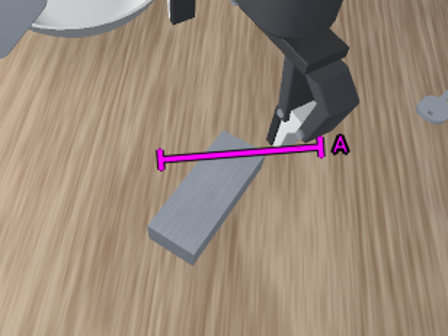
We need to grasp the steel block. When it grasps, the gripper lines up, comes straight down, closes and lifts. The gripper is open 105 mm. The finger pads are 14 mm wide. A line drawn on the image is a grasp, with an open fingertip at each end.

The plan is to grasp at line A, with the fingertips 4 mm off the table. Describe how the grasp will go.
It slips out as the fingers close.
